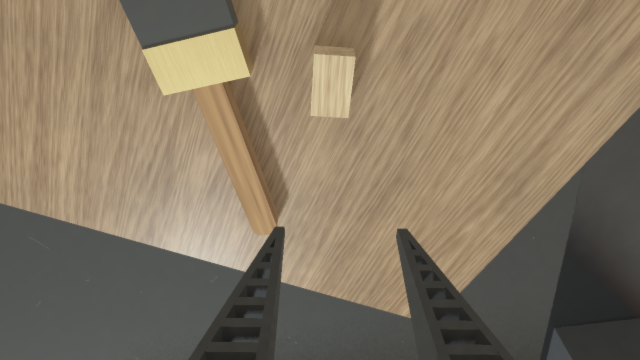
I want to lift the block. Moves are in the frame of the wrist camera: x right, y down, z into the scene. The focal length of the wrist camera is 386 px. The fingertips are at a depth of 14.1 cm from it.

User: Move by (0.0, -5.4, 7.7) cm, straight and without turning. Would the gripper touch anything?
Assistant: No.

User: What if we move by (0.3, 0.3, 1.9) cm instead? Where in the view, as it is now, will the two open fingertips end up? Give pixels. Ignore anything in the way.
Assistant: (296, 232) and (395, 234)

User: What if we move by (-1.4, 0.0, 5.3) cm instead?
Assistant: (267, 217) and (348, 218)
